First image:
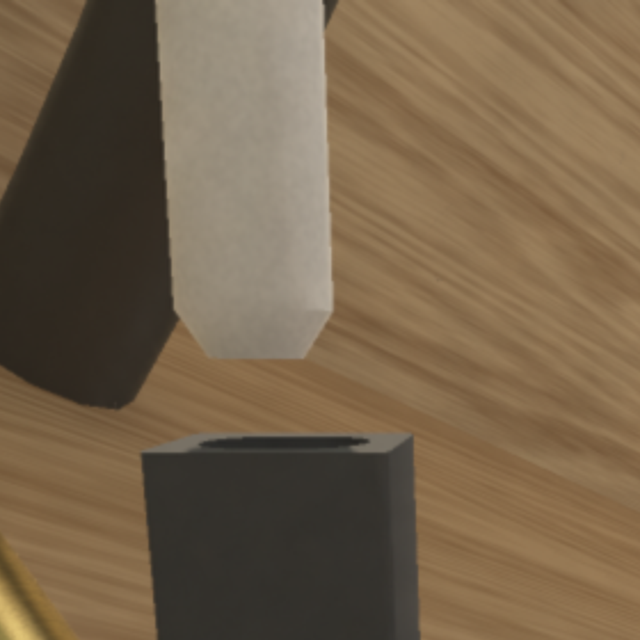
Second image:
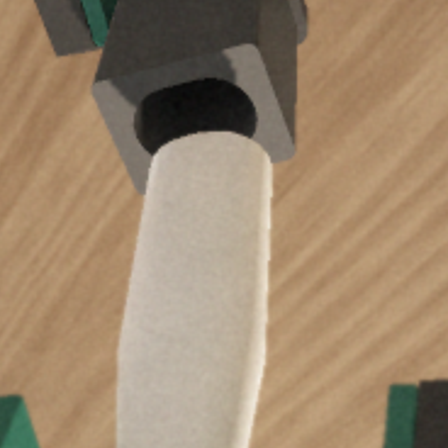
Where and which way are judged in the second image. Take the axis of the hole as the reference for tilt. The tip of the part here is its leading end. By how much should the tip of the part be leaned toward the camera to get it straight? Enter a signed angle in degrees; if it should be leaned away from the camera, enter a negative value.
-2°
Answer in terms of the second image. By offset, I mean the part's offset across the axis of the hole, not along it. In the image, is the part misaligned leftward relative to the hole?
No
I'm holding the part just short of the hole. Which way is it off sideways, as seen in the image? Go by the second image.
Right.
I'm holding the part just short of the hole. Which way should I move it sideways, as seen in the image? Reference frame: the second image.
Left.
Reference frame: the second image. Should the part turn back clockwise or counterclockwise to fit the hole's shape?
counterclockwise
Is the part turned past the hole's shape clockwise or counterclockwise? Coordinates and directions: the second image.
clockwise
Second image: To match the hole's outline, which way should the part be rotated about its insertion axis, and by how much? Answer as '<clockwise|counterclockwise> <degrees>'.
counterclockwise 10
